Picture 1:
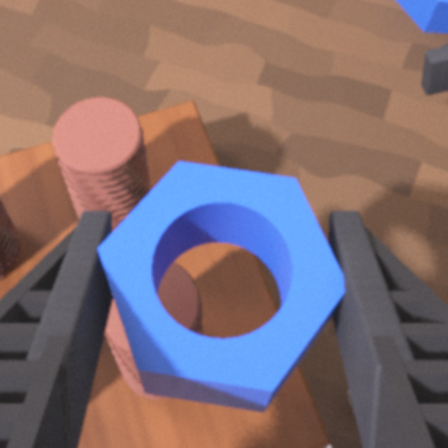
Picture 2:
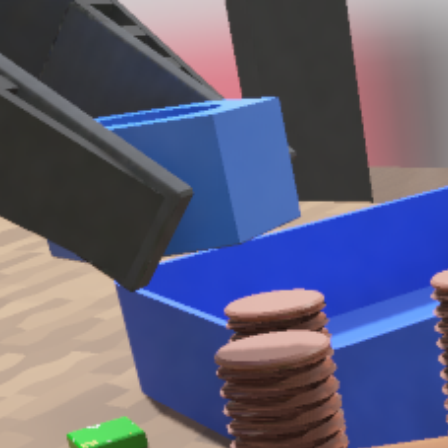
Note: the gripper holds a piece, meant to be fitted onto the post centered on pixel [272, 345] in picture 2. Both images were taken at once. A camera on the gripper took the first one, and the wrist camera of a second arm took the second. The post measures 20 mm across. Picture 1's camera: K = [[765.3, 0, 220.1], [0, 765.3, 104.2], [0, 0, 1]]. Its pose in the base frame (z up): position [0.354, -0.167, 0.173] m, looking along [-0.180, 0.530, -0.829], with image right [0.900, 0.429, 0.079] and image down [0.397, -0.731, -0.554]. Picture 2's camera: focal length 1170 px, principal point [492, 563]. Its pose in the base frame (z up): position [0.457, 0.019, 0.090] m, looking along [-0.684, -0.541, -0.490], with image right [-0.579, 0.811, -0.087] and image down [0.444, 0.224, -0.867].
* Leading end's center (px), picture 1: [219, 301]
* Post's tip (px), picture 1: [150, 303]
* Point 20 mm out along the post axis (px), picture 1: [142, 265]
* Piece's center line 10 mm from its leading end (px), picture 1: [220, 282]
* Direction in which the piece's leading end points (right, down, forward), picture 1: [-0.03, 0.52, 0.86]
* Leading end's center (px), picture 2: [178, 237]
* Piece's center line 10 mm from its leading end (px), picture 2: [161, 167]
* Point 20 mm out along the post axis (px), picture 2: [249, 220]
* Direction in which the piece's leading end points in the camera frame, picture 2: [0.12, 0.89, 0.43]
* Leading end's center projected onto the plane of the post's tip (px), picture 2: [205, 370]
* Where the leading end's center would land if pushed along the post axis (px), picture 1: [218, 336]

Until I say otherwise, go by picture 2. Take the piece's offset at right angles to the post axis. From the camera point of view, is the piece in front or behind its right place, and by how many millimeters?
In front, 9 mm

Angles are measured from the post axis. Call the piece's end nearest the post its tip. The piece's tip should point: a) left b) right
a

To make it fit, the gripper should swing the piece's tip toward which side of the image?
Left

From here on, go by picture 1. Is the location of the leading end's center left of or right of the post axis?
Right

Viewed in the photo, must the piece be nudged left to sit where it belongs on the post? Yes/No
Yes
